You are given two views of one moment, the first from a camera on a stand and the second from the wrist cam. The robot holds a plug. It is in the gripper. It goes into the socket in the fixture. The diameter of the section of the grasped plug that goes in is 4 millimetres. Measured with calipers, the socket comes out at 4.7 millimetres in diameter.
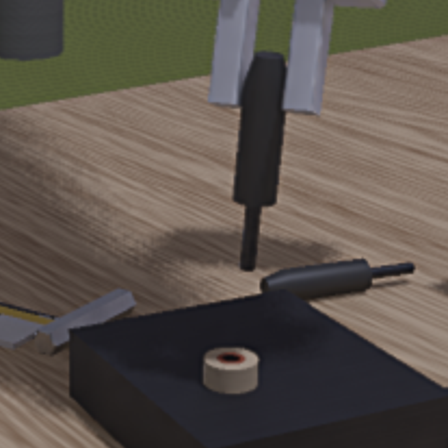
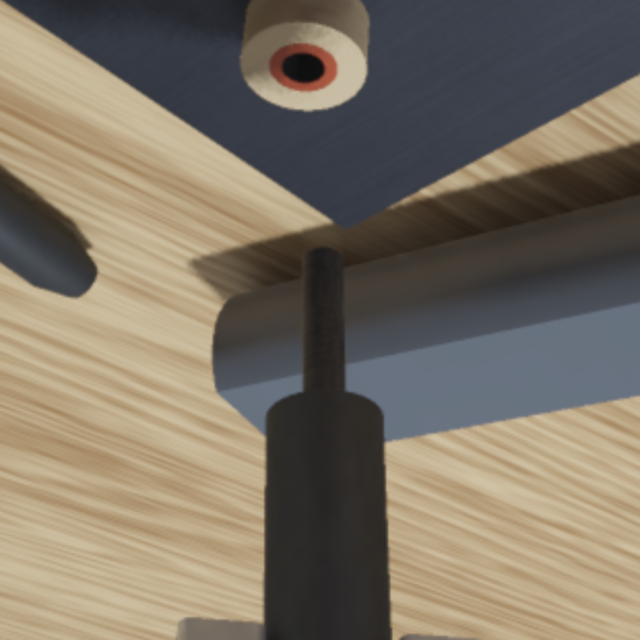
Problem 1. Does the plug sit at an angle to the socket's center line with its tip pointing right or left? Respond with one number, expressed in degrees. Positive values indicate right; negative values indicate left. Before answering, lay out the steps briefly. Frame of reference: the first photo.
Tip at (247, 270)
50 mm back along its center line: (267, 69)
If it were straight, that would be at (252, 68)
The difference has a component of 14.9 px right
At about 4.35 px/mm, that's 14.9 / 4.35 = 3.4 mm
Its tail end leans asin(3.4 / 50) = 4° that way, so its tip points left
=> -4
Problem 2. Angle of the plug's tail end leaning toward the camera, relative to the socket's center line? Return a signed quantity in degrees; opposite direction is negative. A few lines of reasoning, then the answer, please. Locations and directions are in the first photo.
If it were straight, the plug would be seen about 69° from end-on
It's seen about 68° from end-on
Its tail end leans 69 - 68 = 1° toward the camera, so its tip points away from the camera
=> 1
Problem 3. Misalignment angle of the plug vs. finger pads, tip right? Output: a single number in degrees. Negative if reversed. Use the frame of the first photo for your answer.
-4
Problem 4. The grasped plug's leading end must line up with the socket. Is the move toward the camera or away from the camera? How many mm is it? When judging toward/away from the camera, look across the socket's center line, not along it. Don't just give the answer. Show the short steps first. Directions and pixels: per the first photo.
The first photo: tip at (247, 270), socket at (231, 358)
The second photo: tip at (322, 254), socket at (303, 67)
Let g be the gap along the axis, d the offset away from the first photo's camera, and s the offset to the right in the first photo
s ≈ 3.3 mm
In the first photo it looks 21.5 mm out along the axis: 0.91 g + 0.4 d = 21.5
In the second photo it looks 17.5 mm out along the axis: 0.73 g - 0.65 d - 0.21 s = 17.5
Solving: g = 24.1 mm, d = -1.0 mm
=> Away, 1.0 mm
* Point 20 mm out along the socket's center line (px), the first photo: (232, 283)
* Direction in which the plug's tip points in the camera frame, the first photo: [-0.05, 0.93, 0.35]
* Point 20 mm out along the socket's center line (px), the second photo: (289, 219)
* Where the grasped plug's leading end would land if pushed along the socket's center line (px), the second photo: (336, 70)
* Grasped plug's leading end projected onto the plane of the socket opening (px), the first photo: (244, 360)
